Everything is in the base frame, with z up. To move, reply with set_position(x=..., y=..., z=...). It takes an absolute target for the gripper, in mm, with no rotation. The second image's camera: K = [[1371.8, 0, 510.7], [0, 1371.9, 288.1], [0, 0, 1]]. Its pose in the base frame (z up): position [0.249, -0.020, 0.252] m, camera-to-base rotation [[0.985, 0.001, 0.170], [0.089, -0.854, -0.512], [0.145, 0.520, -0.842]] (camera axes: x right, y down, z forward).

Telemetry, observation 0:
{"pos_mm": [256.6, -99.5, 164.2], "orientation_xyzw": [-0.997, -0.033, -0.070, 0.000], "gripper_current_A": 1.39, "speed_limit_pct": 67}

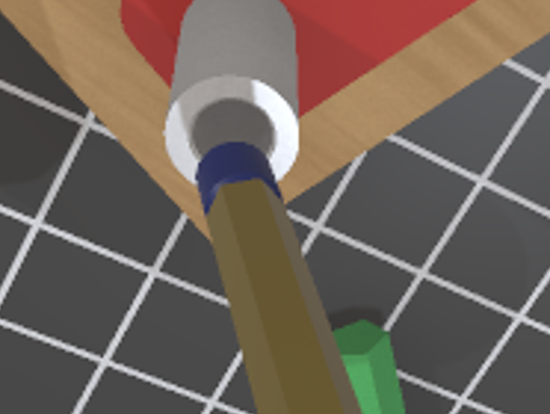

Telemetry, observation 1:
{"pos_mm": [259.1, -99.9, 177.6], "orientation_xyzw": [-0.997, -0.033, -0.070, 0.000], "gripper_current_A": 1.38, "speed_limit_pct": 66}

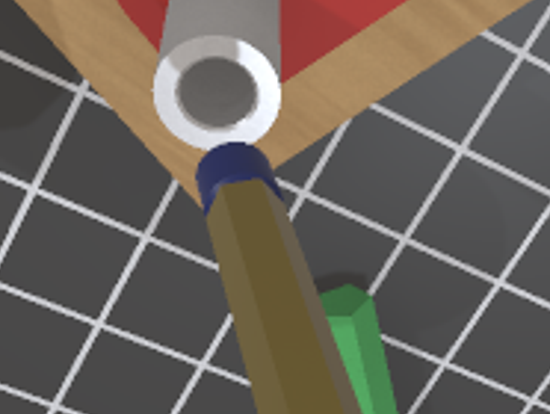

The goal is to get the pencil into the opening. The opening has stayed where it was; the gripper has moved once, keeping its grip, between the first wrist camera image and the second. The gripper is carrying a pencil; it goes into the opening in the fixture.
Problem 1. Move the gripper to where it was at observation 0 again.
set_position(x=256.6, y=-99.5, z=164.2)
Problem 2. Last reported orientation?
[-0.997, -0.033, -0.070, 0.000]
